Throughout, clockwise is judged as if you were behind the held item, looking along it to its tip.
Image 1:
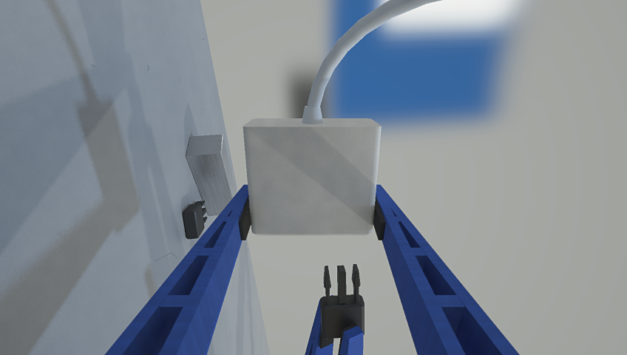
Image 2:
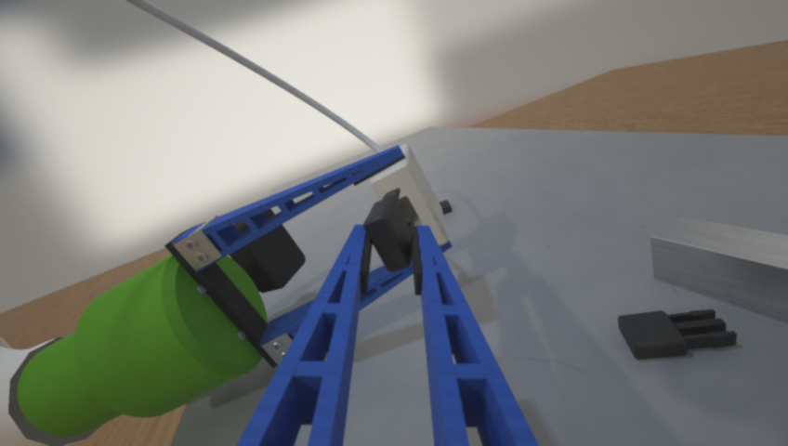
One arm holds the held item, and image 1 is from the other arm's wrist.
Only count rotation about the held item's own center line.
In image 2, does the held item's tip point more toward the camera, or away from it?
away
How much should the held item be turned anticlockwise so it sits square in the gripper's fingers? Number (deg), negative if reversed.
-27
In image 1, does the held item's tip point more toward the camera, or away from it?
toward
